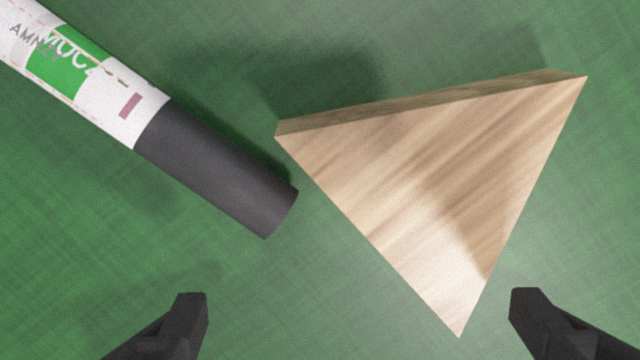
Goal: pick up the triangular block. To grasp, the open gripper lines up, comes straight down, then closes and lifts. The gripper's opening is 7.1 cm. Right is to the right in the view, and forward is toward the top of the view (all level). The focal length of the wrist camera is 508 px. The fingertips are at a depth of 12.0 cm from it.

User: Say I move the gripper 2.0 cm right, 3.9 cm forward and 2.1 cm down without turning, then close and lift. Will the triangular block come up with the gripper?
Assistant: No.

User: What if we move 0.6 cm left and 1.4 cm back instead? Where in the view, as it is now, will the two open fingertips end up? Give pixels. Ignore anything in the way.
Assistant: [189, 359] and [479, 354]
